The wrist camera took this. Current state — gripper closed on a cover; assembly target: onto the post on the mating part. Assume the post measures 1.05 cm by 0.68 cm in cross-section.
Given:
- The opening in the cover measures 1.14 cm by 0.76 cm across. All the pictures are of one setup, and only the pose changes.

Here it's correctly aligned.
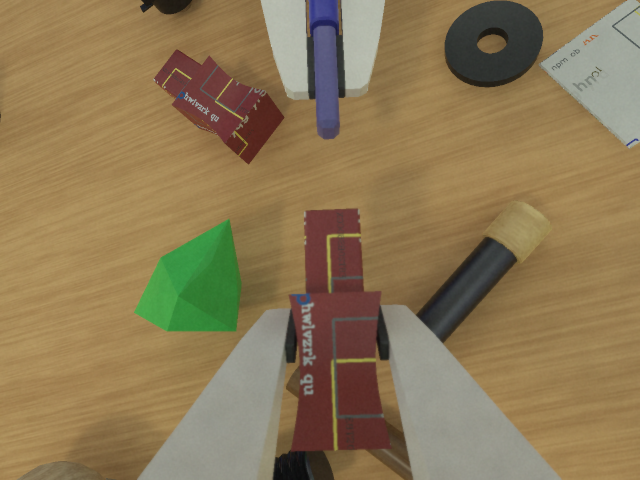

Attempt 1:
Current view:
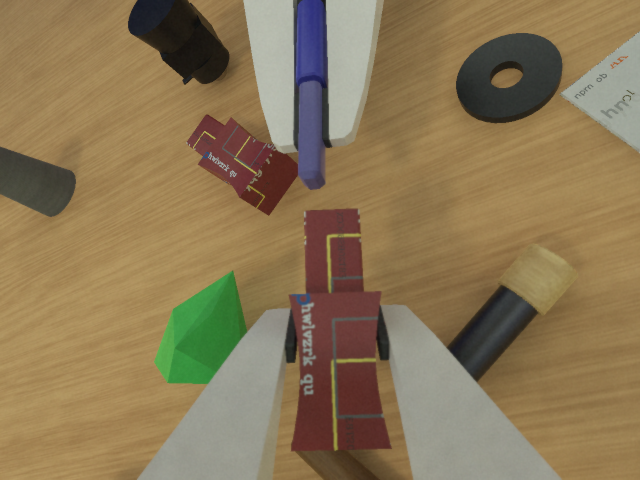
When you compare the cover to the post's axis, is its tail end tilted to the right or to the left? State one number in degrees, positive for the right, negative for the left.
2
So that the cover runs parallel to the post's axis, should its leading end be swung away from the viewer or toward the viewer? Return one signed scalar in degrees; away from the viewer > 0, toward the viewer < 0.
6
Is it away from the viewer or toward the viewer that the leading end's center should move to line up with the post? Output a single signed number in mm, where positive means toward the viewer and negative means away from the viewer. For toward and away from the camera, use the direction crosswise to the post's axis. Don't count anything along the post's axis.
-1.5

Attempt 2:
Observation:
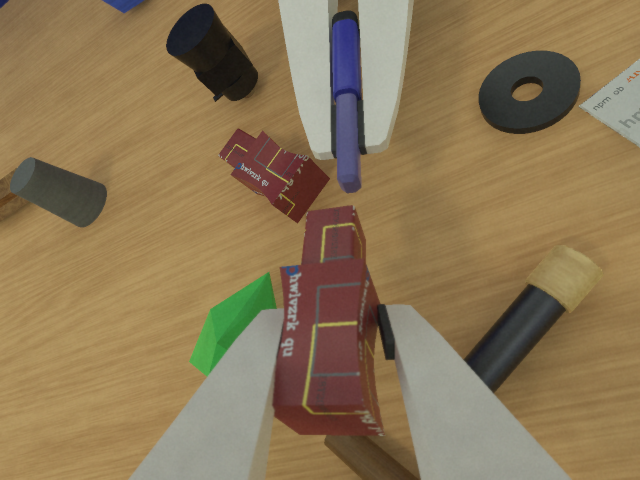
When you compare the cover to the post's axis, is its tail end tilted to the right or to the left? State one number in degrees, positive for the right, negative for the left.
-3
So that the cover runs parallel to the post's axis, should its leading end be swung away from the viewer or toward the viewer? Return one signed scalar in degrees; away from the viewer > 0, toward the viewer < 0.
-15
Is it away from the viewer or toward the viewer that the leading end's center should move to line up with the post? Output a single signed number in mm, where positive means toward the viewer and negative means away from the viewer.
1.6

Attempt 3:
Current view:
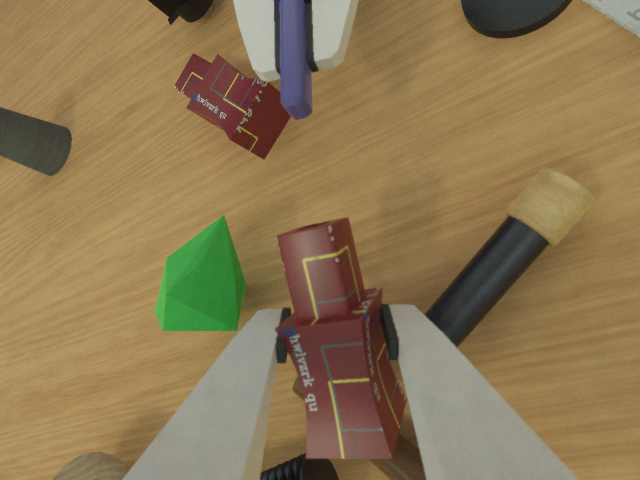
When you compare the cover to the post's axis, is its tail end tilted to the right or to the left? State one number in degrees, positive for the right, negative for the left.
12
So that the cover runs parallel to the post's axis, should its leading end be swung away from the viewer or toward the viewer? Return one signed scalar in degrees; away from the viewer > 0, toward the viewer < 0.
18
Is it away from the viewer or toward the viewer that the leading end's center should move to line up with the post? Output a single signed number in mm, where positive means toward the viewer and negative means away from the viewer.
4.2

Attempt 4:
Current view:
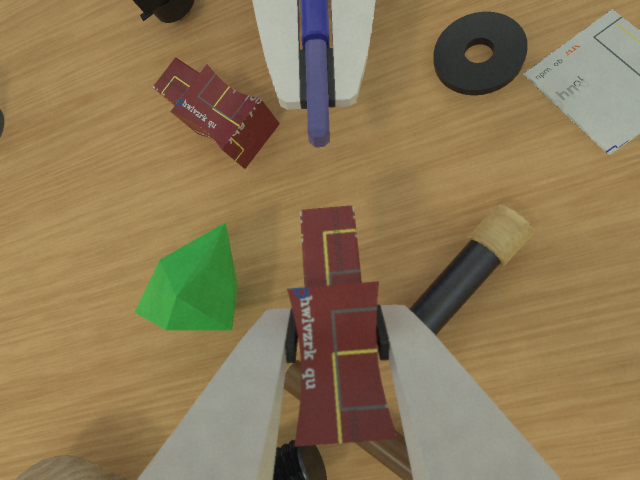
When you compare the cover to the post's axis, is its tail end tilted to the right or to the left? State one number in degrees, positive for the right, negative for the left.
2
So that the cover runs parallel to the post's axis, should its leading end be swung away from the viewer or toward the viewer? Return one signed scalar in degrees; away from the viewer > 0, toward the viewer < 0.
-6
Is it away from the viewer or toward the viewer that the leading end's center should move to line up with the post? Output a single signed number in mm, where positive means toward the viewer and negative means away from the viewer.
-3.8

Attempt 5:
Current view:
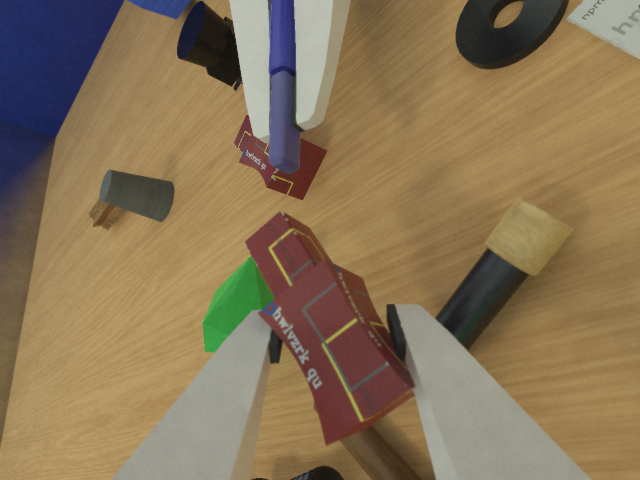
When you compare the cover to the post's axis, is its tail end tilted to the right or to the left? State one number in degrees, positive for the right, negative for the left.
28
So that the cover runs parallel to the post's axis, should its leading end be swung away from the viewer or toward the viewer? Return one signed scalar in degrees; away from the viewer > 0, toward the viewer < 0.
-18
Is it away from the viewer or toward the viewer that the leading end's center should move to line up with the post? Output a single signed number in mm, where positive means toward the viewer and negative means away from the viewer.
-1.8
